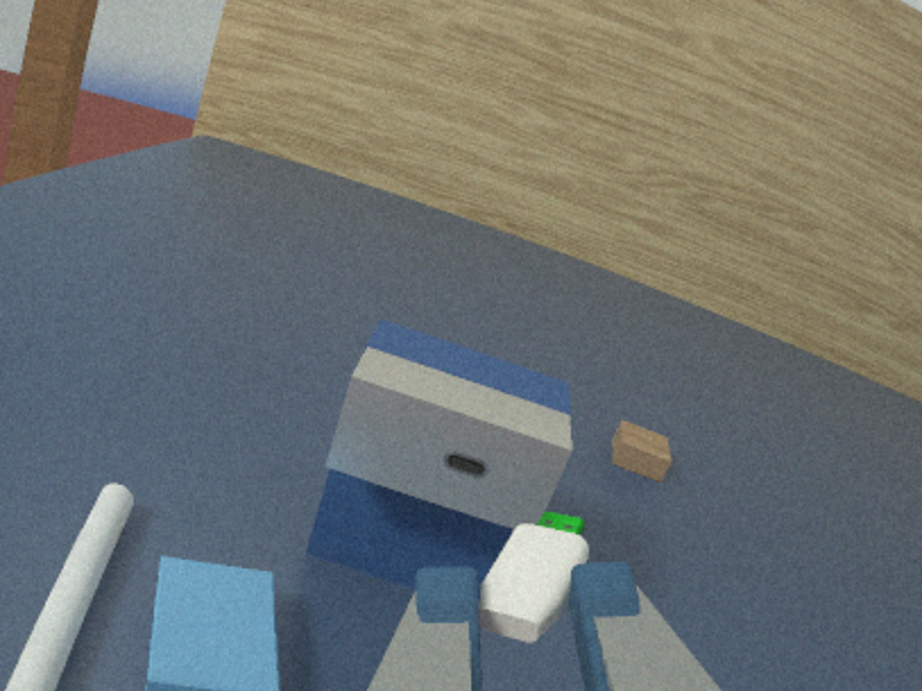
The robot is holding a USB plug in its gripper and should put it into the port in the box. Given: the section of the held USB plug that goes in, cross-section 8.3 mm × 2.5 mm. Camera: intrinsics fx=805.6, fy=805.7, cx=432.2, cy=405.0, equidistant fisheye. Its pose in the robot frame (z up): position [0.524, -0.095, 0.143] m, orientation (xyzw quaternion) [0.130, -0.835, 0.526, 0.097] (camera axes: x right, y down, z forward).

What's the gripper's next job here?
Tilt the USB plug's tail end 18.3° right and 5.6° toward the camera, pivoting on its leading end. Turn it 19.1° clockwise, as seen from its tail end. Move the USB plug 2.04 cm left and 1.25 cm away from the camera. Then guide it straight in.
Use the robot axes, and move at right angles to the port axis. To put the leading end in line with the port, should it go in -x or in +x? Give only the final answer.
+x
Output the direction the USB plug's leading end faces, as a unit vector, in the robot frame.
[-0.27, -0.95, 0.18]
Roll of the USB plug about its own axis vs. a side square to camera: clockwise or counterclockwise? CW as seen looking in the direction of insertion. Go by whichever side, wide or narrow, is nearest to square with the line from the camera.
Counterclockwise
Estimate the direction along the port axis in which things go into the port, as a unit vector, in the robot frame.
[0.00, -1.00, 0.00]
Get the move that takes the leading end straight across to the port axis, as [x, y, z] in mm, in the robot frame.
[15.9, 0.0, -17.9]
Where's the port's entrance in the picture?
[466, 464]
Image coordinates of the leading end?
[563, 519]
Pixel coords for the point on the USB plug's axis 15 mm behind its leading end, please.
[536, 571]
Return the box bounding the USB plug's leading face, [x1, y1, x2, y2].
[542, 510, 586, 528]
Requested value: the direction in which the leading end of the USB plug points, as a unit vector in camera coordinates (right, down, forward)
[0.42, -0.46, 0.78]
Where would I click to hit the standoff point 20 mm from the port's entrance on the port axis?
[458, 510]
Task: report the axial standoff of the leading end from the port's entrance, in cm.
4.08
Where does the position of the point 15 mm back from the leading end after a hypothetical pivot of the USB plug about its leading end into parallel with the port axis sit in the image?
[566, 569]
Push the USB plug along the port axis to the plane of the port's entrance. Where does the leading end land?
[558, 421]
